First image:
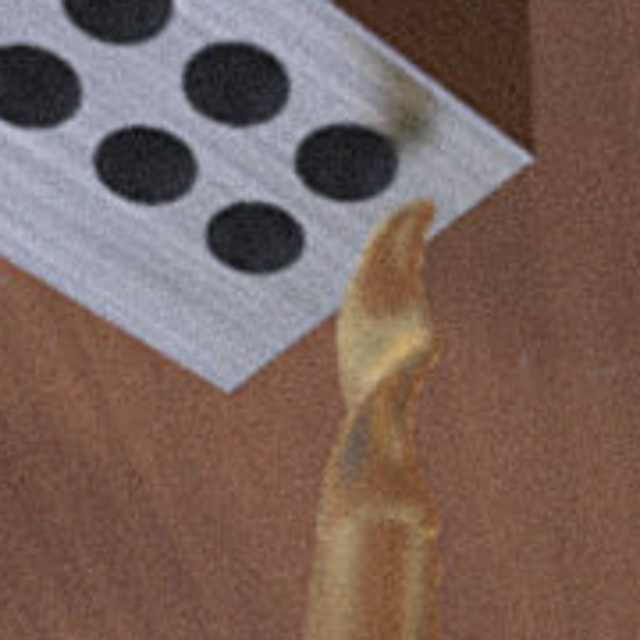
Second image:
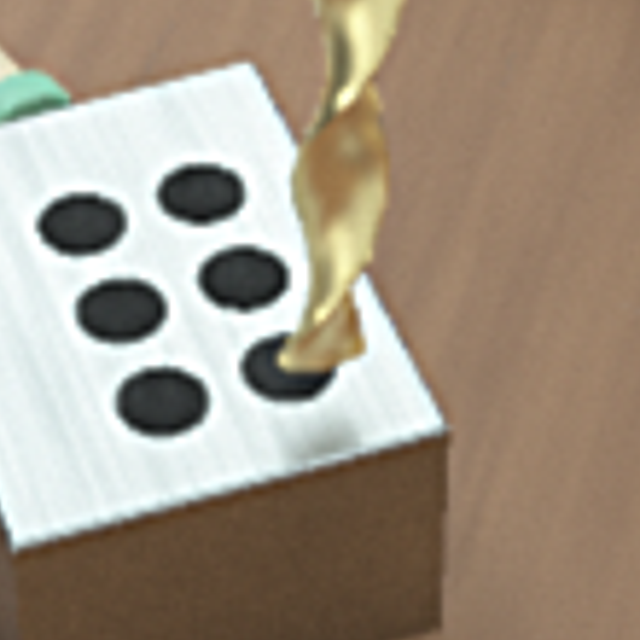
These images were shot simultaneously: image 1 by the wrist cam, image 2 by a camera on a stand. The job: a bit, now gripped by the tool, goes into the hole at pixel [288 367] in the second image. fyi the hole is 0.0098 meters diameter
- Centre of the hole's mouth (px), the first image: (346, 163)
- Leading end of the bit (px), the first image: (398, 232)
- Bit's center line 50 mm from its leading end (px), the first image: (374, 600)
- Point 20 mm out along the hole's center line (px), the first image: (338, 319)
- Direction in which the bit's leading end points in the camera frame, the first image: [0.02, -0.65, 0.76]
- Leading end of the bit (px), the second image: (322, 355)
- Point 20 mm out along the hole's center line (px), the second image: (287, 224)
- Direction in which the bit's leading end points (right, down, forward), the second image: [-0.03, 0.84, 0.54]
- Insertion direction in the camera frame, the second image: [0.06, 0.73, 0.69]
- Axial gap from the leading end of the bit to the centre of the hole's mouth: 6.5 mm
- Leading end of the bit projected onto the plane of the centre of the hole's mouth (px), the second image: (322, 400)
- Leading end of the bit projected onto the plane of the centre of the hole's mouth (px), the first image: (400, 183)
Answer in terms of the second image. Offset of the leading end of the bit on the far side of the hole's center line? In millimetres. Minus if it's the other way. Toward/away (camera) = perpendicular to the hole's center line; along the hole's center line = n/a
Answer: -4.3
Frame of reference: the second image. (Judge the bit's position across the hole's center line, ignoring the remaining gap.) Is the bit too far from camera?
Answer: No
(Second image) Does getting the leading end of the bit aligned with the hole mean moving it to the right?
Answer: No
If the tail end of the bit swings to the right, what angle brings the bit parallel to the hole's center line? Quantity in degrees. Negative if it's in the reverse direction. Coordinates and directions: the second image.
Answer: -4.1
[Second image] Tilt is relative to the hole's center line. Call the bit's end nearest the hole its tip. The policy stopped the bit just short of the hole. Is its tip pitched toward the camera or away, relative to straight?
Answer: Its tip is pitched toward the camera.
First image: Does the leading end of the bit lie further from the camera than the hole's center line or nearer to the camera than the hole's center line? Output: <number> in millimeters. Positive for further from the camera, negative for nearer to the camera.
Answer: 2.2
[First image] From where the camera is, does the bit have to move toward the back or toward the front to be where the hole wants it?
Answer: front
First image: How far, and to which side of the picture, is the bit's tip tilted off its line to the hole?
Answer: 1.5° to the right
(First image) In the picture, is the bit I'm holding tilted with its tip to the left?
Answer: No
